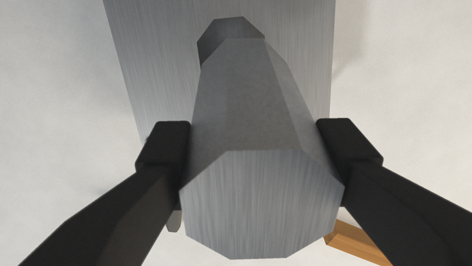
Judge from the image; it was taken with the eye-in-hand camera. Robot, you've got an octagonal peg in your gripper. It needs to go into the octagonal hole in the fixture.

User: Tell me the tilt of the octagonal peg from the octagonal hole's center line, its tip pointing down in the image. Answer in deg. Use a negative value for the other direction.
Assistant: -7.1

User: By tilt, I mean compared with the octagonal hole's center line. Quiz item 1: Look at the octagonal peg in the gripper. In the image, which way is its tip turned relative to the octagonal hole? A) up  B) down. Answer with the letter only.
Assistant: A

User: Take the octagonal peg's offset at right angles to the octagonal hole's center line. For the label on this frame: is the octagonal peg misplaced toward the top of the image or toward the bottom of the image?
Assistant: Bottom

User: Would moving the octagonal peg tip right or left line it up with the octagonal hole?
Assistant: left

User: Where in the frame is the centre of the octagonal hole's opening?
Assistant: (231, 53)

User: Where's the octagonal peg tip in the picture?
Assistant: (244, 79)

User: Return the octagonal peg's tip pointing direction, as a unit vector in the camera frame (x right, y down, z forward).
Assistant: [-0.03, -0.56, 0.83]

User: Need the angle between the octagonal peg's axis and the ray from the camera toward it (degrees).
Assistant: 24.0°

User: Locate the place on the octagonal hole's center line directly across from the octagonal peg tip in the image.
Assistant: (232, 71)

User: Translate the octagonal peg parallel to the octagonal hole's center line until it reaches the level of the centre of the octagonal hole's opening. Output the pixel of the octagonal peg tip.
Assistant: (241, 60)
